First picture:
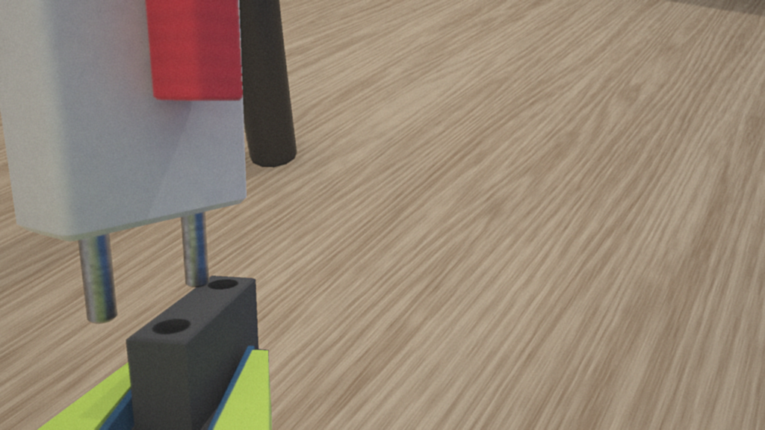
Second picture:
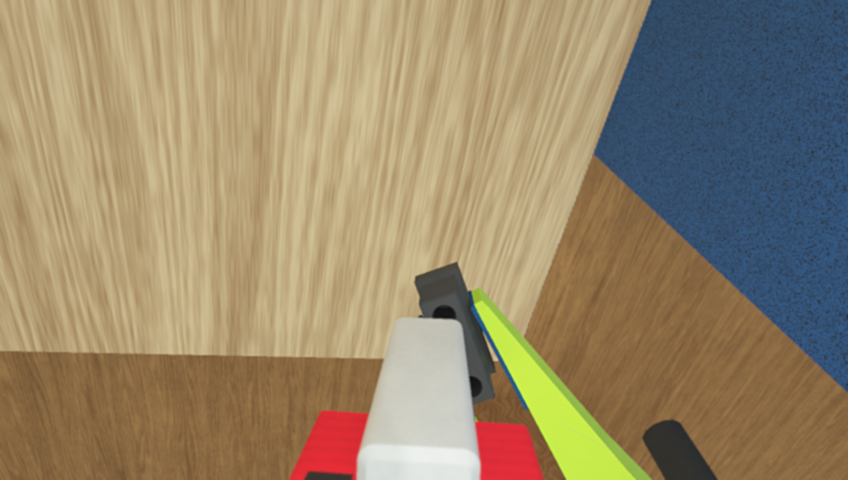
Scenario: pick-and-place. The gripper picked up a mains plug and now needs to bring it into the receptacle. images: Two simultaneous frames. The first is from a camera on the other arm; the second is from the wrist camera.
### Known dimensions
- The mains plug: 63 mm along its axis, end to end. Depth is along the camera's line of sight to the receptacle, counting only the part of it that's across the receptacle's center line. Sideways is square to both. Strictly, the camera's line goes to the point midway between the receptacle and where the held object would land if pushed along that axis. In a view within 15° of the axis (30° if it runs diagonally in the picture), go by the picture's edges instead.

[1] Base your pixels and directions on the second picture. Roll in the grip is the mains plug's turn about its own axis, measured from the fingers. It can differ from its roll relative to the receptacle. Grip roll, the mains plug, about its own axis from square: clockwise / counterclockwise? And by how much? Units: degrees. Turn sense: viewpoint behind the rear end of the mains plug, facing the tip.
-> counterclockwise, 1 degree
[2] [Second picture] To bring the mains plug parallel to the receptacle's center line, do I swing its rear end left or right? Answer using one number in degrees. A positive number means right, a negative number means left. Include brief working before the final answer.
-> Tip at (426, 365)
30 mm back along its center line: (422, 433)
If it were straight, that would be at (421, 434)
The difference has a component of 0.7 px right
At about 5.46 px/mm, that's 0.7 / 5.46 = 0.1 mm
Its rear end leans asin(0.1 / 30) = 0° that way
Answer: 0
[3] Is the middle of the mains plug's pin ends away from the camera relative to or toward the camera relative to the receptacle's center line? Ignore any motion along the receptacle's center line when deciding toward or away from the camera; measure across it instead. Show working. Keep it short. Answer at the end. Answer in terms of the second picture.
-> The second picture: tip at (426, 365), receptacle at (457, 352)
The first picture: tip at (154, 300), receptacle at (199, 303)
Let g be the gap along the axis, d the offset away from the second picture's camera, and s the offset to the right in the second picture
s ≈ -7.5 mm
In the second picture it looks 2.6 mm out along the axis: 0.39 g + 0.92 d + 0.07 s = 2.6
In the first picture it looks 1.4 mm out along the axis: 0.93 g - 0.25 d - 0.27 s = 1.4
Solving: g = 0.2 mm, d = 3.3 mm
Answer: away
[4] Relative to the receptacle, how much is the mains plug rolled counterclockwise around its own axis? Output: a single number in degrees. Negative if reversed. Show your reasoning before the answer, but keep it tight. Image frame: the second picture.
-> Across its tip, its midline runs from (417, 364) to (435, 365)
Matched to the receptacle, that would run from (418, 368) to (434, 362)
So it's rolled about 23° clockwise
Answer: -23
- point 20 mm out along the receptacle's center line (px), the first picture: (192, 191)
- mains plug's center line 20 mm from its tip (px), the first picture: (144, 188)
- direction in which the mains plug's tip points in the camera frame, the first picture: [-0.02, 0.97, 0.22]
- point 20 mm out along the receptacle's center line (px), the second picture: (460, 391)
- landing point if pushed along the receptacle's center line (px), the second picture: (426, 365)
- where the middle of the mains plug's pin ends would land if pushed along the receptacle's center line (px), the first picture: (154, 301)
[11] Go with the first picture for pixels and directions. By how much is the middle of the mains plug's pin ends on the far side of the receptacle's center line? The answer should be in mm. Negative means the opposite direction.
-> +3.6
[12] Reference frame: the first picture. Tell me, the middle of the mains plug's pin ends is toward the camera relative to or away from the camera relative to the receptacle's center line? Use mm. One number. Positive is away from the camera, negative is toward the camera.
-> +3.6
